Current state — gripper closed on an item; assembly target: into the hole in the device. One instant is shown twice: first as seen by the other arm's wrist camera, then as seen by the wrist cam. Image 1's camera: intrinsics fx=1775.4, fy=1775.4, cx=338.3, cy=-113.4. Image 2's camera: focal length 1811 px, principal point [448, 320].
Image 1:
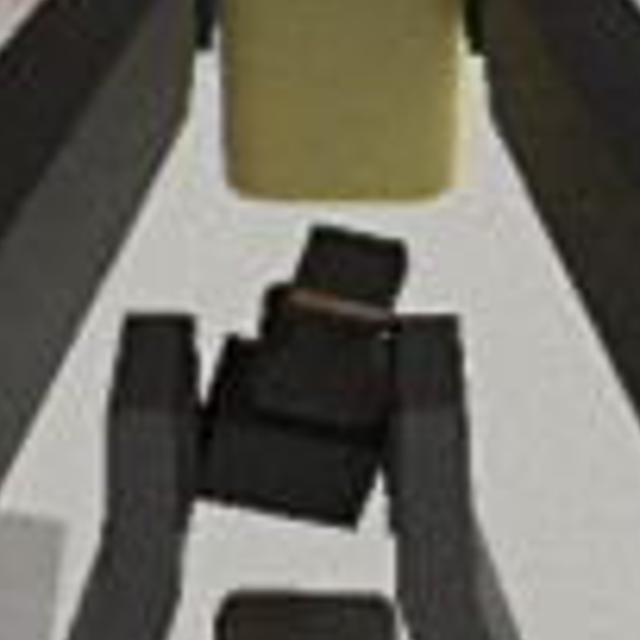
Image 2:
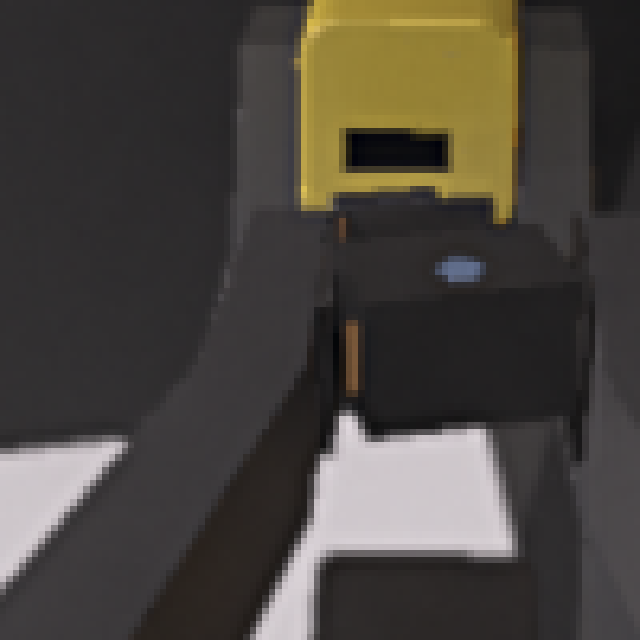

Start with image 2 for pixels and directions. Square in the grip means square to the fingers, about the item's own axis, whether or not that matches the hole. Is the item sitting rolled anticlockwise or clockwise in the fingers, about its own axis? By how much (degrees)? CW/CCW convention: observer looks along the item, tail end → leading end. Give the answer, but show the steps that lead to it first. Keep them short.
Across its leading end, its midline runs from [331, 211] to [430, 202]
Square in the fingers, that would run from [331, 211] to [430, 202]
So it's rolled about 0°
=> 0°
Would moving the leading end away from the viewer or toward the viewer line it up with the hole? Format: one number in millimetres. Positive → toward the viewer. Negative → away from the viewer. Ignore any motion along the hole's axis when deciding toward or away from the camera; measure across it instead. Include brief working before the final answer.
Image 2: leading end at [381, 207], hole at [396, 151]
Image 1: leading end at [361, 243], hole at [352, 142]
Let g be the gap along the axis, d the offset away from image 2's camera, and s the offset to the right in image 2
s ≈ -1.0 mm
In image 2 it looks 6.1 mm out along the axis: 0.36 g + 0.93 d + 0.01 s = 6.1
In image 1 it looks 11.0 mm out along the axis: 0.79 g + 0.61 d + 0.07 s = 11.0
Solving: g = 12.8 mm, d = 1.6 mm
=> +1.6
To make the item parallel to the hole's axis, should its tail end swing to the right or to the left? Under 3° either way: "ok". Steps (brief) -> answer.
Leading end at [381, 207]
30 mm back along its center line: [453, 327]
If it were straight, that would be at [367, 332]
The difference has a component of 85.5 px to the right
At about 10.8 px/mm, that's 85.5 / 10.8 = 7.9 mm
Its tail end leans asin(7.9 / 30) = 15° that way, so its leading end points to the left
=> left
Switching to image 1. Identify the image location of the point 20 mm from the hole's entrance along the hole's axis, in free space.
[350, 283]
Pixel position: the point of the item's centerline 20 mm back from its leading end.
[313, 370]
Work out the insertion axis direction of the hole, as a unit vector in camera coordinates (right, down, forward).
[0.00, -0.87, -0.50]
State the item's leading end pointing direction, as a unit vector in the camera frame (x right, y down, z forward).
[0.27, -0.83, -0.49]
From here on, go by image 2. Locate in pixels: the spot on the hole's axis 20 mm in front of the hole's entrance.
[389, 220]
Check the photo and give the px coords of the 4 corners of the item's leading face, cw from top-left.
[331, 193], [430, 185], [430, 220], [332, 229]
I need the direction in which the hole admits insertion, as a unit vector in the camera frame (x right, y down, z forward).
[0.01, -0.44, 0.90]
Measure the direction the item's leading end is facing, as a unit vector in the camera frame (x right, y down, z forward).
[-0.26, -0.43, 0.87]
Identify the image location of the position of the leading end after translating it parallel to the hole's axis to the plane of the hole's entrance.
[386, 163]
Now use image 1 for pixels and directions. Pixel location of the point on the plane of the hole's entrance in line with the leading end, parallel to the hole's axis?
[362, 151]
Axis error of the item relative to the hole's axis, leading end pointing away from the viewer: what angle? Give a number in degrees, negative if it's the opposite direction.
0
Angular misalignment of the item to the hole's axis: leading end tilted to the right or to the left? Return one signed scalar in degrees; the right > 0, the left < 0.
+15
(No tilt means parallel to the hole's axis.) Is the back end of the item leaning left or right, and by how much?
Left, 15°
